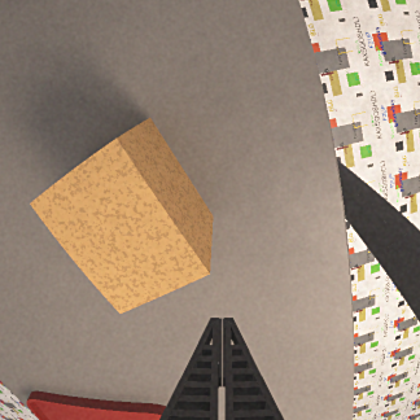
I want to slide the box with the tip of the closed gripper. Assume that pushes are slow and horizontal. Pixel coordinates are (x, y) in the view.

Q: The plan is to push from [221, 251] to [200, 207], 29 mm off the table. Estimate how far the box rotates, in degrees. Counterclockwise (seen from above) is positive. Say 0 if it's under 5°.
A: 19
